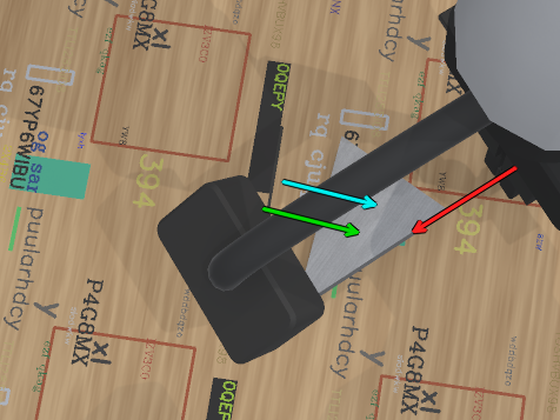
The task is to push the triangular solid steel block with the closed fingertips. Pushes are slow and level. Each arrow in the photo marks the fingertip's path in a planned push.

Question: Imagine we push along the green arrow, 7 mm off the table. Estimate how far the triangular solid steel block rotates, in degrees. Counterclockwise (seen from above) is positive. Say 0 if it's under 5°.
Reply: 32
